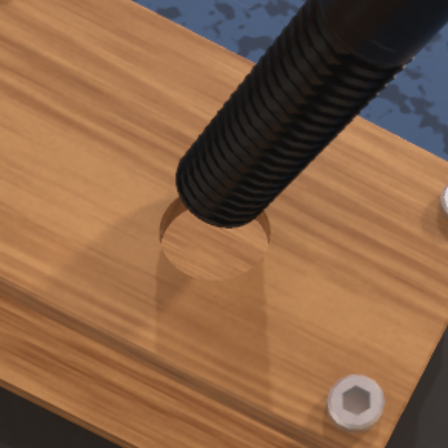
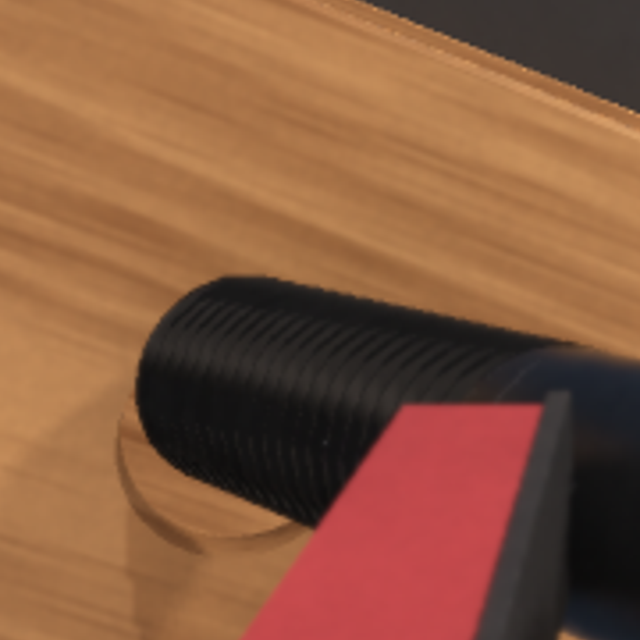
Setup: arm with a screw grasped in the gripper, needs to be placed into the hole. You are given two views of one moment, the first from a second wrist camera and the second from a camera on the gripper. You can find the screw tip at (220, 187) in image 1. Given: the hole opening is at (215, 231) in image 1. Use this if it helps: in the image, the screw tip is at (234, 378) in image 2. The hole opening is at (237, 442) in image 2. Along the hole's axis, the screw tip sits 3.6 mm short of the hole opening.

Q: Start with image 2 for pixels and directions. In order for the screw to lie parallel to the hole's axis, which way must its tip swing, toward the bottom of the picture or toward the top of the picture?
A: up
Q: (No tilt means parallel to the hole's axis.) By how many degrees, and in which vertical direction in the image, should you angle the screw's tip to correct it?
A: 2° up
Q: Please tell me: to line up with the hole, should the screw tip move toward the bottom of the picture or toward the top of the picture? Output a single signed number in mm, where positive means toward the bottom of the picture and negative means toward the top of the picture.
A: 4.4
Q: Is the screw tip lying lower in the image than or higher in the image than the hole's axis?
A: higher
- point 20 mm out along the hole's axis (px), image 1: (217, 150)
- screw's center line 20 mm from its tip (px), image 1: (289, 109)
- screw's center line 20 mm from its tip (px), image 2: (377, 423)
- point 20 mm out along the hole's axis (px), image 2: (231, 525)
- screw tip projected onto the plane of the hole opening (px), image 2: (235, 367)
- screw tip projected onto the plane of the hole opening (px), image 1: (219, 201)
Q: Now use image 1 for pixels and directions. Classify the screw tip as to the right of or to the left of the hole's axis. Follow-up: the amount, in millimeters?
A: 0.4 mm right
